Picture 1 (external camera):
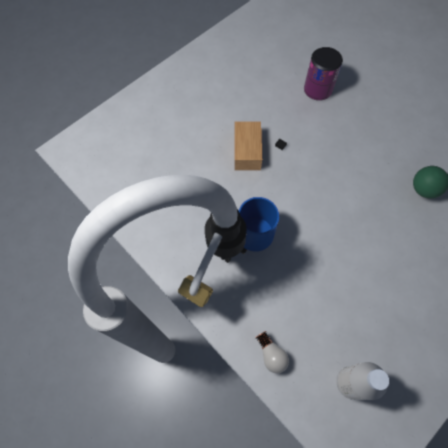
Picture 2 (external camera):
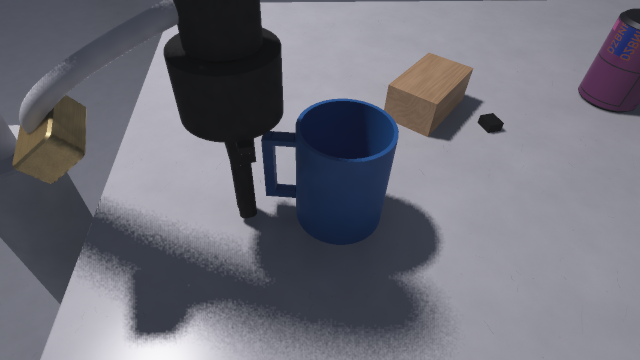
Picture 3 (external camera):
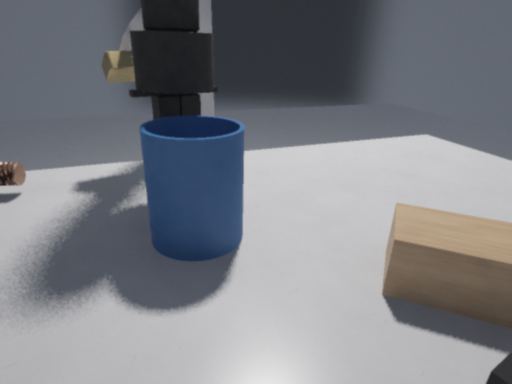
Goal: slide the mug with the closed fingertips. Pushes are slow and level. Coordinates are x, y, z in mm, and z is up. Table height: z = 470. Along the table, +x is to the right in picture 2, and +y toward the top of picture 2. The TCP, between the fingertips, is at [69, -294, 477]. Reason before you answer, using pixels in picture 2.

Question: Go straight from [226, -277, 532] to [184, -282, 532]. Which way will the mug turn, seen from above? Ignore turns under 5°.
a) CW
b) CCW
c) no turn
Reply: Center of mass: [334, 178]
Path: [422, 158] to [375, 160]
Looking along the push, its line passes 1 mm right of the center of mass.
That leaves almost no lever to turn it.
Answer: c
